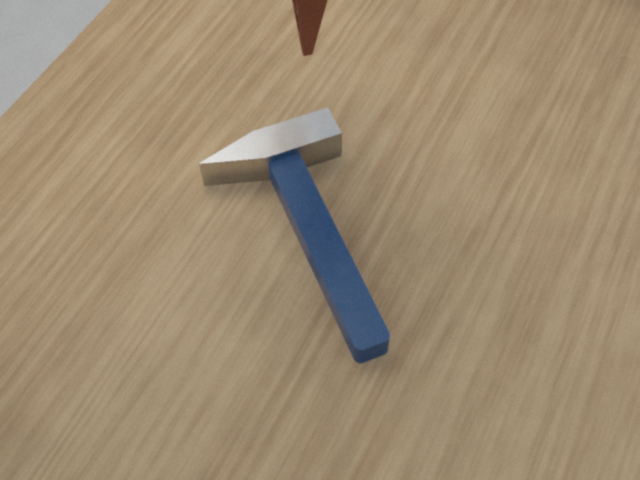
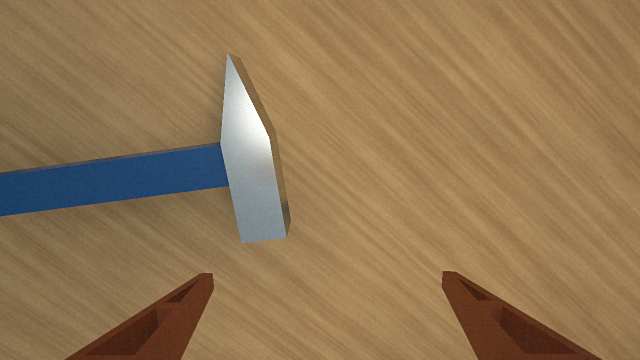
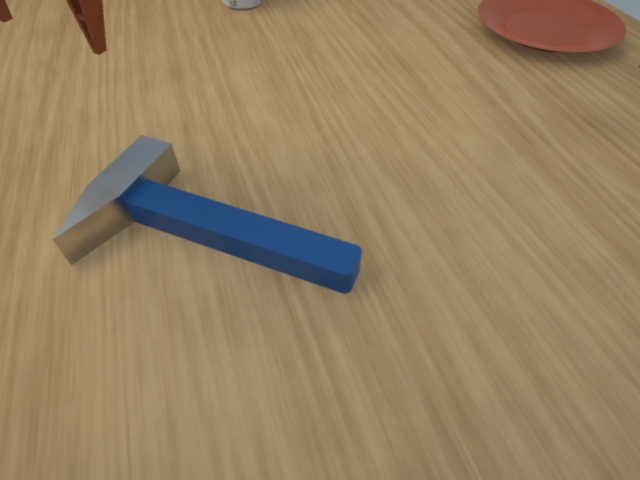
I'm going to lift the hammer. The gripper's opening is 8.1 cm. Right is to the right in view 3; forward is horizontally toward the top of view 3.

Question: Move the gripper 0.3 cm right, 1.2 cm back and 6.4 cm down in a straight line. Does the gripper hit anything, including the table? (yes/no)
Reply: no
